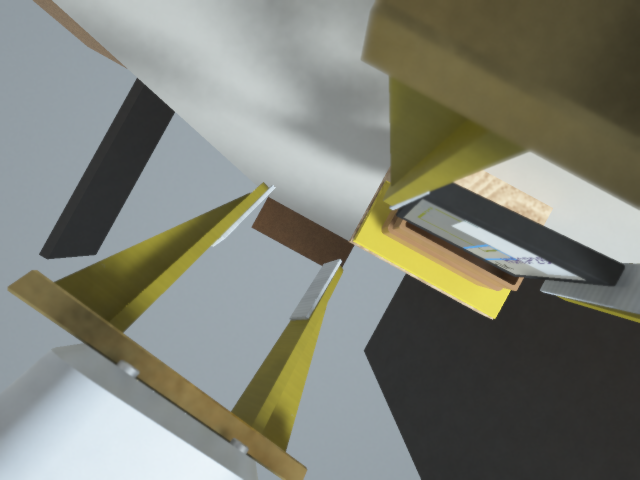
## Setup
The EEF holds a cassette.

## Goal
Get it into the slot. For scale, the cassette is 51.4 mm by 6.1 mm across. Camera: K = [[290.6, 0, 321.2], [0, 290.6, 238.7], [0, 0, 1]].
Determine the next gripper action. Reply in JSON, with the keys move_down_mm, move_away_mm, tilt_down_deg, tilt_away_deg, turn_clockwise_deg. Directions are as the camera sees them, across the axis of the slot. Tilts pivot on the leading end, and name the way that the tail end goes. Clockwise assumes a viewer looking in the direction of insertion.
{"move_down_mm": 4.1, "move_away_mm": 5.0, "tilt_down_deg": 3, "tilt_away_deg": 7, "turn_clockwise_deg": 0}

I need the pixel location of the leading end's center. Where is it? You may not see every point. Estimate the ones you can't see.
(457, 238)

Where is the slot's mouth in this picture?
(463, 248)

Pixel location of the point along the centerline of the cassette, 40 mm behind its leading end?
(508, 227)

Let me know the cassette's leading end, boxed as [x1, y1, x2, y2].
[394, 202, 523, 277]

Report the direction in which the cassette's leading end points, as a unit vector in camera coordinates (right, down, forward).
[0.12, 0.07, 0.99]

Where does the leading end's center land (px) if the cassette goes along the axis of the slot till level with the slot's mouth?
(451, 239)
